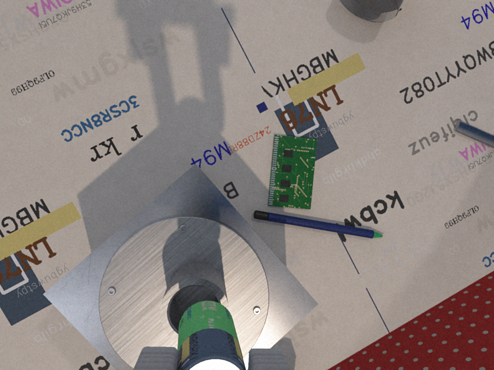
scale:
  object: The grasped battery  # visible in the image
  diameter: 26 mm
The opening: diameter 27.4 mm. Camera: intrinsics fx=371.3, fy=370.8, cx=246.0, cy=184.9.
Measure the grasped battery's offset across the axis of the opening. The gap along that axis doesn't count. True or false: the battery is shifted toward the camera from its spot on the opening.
True
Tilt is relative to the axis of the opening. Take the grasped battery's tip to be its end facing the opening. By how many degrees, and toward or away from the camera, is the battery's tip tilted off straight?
2 degrees, toward the camera.
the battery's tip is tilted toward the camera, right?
yes
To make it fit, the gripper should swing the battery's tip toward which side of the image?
Right
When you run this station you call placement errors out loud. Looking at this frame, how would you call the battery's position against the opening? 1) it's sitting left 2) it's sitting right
2
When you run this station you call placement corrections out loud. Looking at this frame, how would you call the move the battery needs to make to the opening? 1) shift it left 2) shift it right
1
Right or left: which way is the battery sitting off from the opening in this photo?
right
